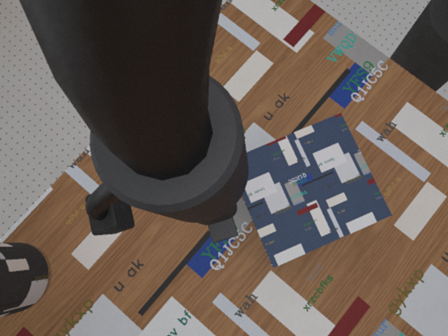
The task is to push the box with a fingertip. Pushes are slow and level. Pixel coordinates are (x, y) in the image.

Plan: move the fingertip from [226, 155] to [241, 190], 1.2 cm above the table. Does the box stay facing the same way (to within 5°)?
No.
